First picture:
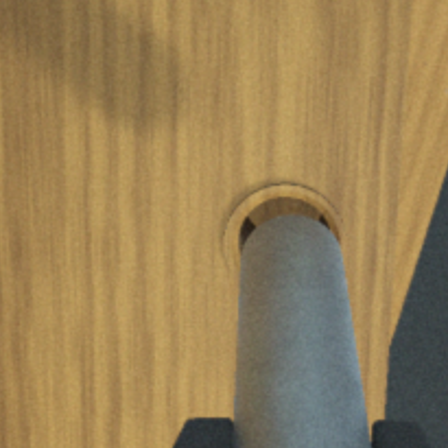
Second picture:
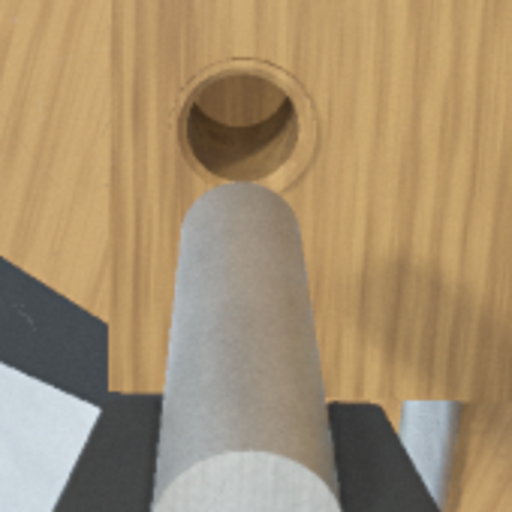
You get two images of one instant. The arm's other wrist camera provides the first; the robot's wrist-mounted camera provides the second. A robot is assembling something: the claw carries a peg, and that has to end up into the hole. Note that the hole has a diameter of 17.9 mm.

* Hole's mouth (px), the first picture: (285, 244)
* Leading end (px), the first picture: (291, 263)
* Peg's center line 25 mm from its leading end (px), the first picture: (294, 325)
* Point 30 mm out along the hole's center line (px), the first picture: (286, 298)
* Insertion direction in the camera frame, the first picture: [0.00, -0.38, 0.92]
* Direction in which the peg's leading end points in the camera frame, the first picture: [-0.01, -0.43, 0.90]
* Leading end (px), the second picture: (240, 239)
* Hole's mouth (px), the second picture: (242, 131)
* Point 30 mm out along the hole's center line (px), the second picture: (246, 190)
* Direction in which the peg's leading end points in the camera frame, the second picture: [0.01, -0.35, 0.94]
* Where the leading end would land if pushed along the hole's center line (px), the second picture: (237, 171)
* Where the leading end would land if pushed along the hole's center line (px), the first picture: (289, 210)
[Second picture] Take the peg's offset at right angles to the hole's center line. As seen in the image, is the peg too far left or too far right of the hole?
Too far left
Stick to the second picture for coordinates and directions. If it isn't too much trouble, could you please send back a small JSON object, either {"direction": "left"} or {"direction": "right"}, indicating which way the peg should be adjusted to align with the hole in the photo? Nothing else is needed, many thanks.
{"direction": "right"}
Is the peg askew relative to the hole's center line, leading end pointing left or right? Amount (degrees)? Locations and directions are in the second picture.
0°
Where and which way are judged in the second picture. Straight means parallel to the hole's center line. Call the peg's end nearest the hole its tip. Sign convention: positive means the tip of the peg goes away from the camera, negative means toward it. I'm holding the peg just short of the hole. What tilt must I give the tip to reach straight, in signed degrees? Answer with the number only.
-3
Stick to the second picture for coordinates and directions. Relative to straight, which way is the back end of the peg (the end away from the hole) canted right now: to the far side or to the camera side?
Camera side
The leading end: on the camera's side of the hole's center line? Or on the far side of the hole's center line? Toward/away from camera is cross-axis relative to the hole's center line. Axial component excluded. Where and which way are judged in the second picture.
Far side
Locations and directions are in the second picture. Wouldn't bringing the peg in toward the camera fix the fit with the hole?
Yes
